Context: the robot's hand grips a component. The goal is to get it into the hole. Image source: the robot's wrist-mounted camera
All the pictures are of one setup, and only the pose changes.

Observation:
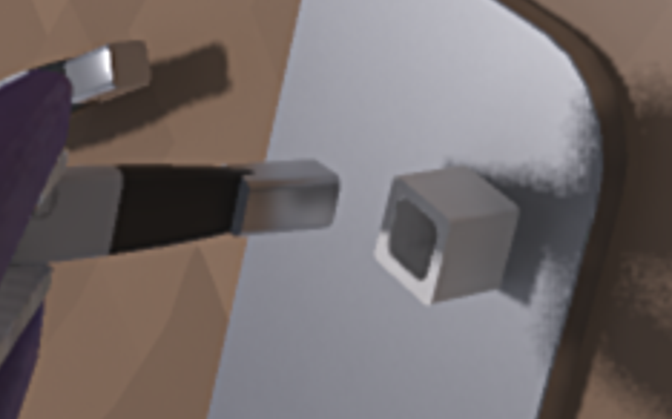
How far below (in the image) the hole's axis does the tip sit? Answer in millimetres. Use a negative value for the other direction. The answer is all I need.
-5.7

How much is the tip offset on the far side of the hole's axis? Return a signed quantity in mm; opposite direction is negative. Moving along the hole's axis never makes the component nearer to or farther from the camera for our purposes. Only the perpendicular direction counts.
+8.2

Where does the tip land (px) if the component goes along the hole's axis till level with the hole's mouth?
(351, 188)

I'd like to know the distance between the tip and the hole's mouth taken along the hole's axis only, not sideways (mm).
3.6 mm

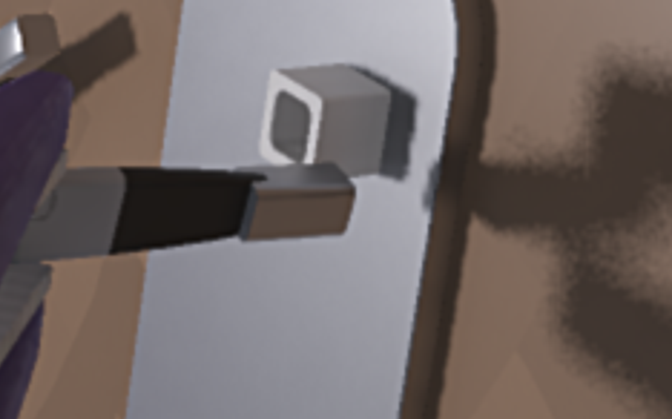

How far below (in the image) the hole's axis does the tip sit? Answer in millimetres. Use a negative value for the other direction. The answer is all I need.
+7.5

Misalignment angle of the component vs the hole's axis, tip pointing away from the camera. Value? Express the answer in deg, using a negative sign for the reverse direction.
-5

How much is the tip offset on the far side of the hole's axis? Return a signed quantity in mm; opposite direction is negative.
-7.5

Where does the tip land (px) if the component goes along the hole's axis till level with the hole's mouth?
(343, 198)

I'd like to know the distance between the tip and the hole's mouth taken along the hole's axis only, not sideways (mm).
0.5 mm
